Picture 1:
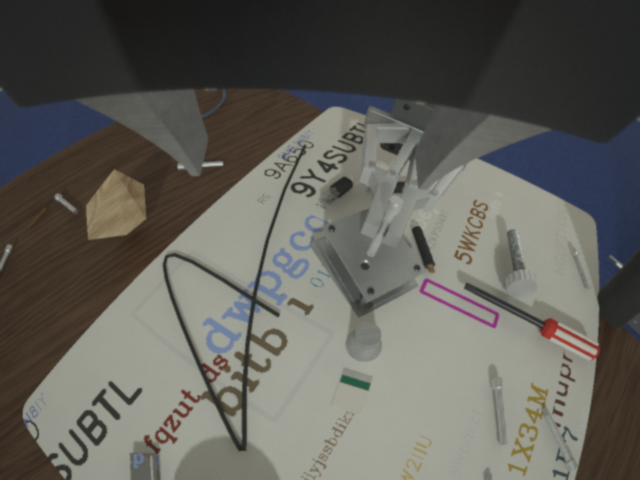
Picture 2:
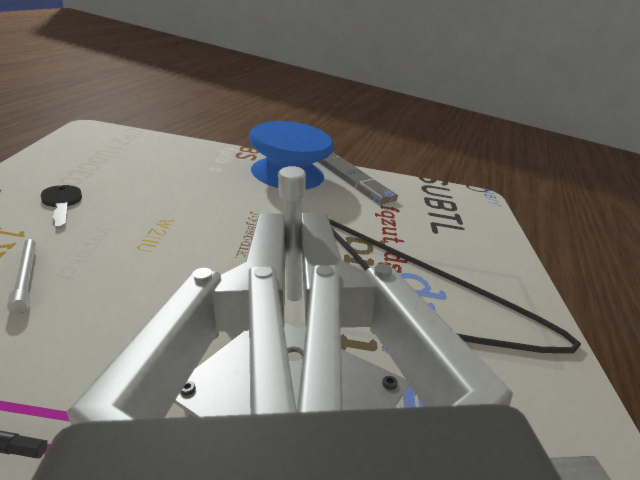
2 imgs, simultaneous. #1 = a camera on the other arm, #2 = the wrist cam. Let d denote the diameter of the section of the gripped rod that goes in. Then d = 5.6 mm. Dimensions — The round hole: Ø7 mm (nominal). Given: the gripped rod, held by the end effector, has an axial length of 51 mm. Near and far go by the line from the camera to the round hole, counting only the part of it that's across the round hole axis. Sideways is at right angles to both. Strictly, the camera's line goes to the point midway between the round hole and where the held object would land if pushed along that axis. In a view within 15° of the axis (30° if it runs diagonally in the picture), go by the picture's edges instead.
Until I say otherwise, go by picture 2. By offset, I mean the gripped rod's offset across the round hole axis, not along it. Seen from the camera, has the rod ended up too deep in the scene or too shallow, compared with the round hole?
Too deep

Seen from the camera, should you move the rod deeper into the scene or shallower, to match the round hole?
Shallower

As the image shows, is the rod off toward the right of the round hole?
Yes

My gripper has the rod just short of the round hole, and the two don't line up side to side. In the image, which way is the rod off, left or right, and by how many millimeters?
Right, 0.8 mm

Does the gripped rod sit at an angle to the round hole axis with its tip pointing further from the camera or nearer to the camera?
Further

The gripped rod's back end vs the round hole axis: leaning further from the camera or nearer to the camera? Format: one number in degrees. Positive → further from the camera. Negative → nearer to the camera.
-7
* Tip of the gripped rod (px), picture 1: x=370, y=253
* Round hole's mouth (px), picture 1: x=365, y=265
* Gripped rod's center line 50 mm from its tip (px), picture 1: x=396, y=201
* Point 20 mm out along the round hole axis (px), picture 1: x=372, y=252
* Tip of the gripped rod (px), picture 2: x=294, y=296
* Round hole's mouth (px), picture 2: x=293, y=353
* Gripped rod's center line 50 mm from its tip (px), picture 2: x=291, y=175
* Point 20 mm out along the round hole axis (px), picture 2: x=292, y=312
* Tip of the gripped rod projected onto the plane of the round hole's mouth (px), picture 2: x=295, y=346
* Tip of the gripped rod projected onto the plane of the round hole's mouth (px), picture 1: x=362, y=269
